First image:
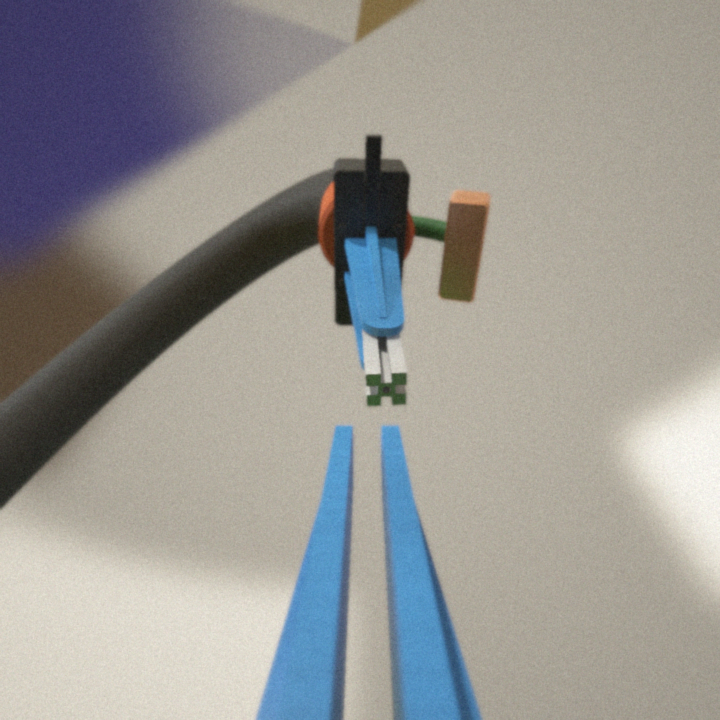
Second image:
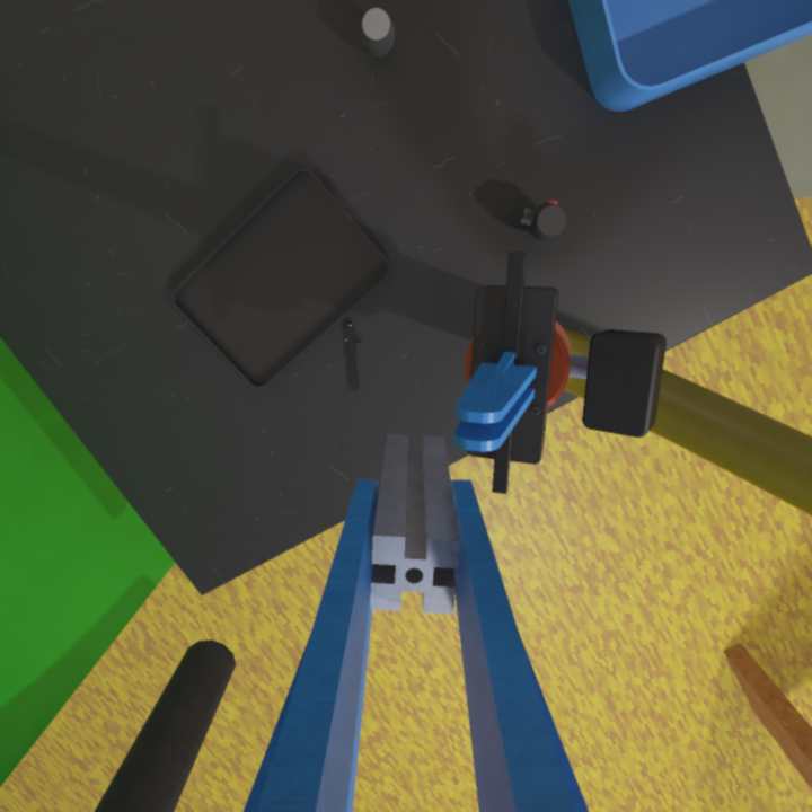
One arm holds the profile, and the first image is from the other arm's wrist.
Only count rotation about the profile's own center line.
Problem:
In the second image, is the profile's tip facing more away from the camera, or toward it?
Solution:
away

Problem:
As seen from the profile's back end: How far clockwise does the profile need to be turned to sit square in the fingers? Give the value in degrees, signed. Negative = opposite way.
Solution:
-4

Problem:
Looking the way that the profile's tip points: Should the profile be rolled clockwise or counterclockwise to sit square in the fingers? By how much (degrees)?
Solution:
4 degrees counterclockwise

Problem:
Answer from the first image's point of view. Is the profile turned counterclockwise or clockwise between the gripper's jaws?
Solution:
counterclockwise
